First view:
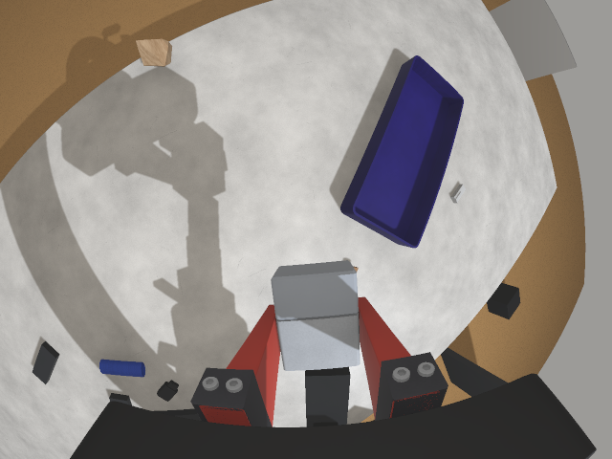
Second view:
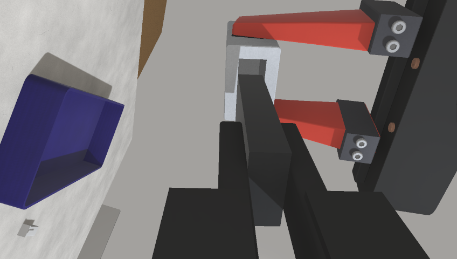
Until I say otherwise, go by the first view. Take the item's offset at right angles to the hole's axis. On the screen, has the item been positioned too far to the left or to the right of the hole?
It has been positioned too far to the right.
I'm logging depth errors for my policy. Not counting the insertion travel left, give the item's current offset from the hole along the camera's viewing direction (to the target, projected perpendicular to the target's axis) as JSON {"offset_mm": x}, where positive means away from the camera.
{"offset_mm": 1.4}
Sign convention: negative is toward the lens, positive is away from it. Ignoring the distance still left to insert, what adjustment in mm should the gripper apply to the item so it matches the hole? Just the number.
-1.4
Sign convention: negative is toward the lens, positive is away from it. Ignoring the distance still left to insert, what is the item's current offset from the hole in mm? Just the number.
1.4
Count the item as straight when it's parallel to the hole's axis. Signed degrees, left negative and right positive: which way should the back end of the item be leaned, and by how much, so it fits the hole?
+4°
